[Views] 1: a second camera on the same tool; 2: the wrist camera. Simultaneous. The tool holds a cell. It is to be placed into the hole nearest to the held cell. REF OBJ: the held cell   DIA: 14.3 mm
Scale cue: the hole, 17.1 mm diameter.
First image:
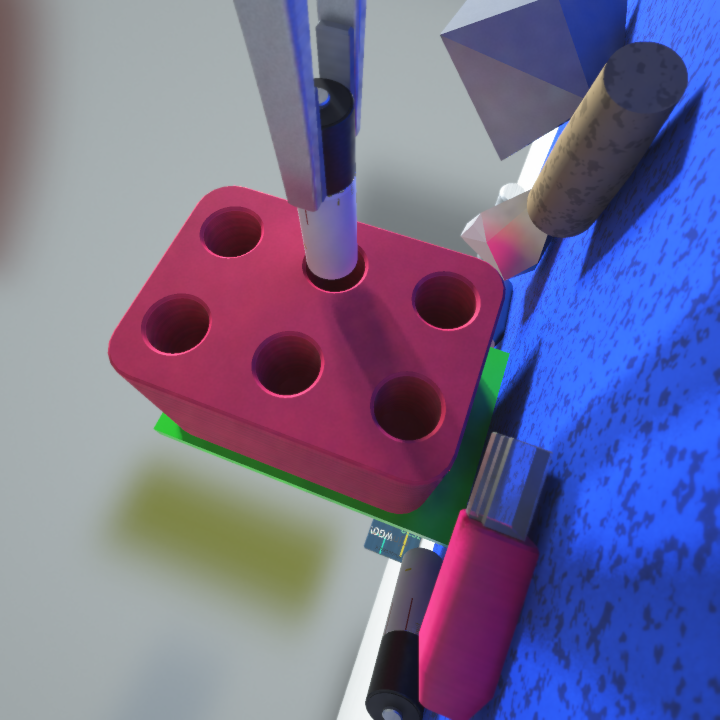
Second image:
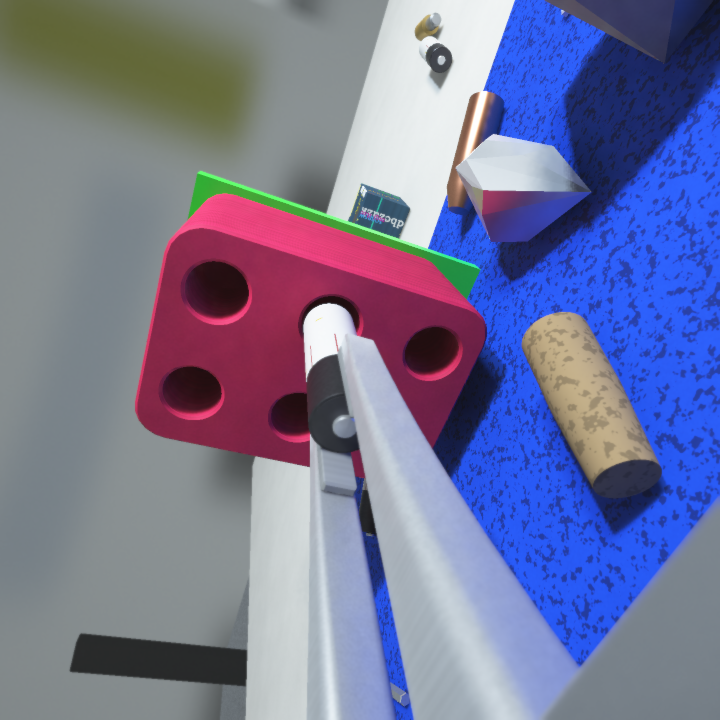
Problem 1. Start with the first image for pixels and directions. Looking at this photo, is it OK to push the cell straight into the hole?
Yes. It's lined up and straight, so push it straight in.
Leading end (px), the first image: (332, 258)
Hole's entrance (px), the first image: (335, 264)
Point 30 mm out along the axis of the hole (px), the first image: (329, 188)
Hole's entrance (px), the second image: (331, 325)
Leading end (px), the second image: (328, 326)
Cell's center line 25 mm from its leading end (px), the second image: (335, 366)
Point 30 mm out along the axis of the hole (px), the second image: (340, 373)
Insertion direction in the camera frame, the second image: [-0.13, -0.44, 0.89]
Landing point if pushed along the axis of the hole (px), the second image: (328, 323)
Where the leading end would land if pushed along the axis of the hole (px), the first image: (332, 263)
